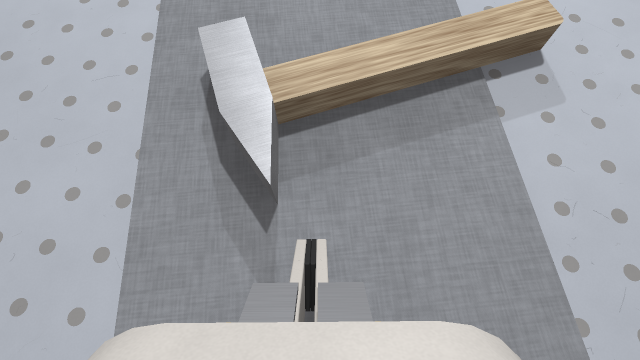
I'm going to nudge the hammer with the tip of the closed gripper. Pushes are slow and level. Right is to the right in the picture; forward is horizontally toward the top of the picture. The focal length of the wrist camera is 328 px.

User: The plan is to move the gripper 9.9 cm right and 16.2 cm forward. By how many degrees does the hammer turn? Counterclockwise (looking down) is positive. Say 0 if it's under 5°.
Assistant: 18

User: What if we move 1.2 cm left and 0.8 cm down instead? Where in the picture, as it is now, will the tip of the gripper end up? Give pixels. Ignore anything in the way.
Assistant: (286, 262)
